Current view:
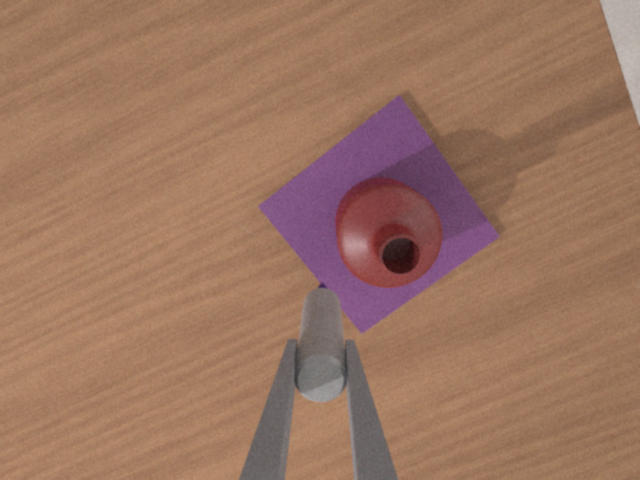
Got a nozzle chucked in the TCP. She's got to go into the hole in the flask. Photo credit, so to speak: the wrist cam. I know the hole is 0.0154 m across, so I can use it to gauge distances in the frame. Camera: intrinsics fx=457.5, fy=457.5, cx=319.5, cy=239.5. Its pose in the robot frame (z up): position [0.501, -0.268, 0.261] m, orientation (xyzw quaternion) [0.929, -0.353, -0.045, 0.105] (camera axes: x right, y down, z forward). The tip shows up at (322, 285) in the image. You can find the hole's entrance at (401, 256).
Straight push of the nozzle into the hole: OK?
No. Shift the nozzle 33.8 mm right. Then push it straight in.

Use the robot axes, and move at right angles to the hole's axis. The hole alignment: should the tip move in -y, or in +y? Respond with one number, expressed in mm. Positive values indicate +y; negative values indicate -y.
-13.3

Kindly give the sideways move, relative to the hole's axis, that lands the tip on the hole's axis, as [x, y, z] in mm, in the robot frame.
[31.2, -13.3, 0.0]
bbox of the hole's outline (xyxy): [382, 237, 419, 274]
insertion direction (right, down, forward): [0.01, -0.23, 0.97]
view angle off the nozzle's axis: 19°
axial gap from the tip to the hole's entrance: 5.2 mm
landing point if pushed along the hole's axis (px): (322, 281)
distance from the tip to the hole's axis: 33.9 mm
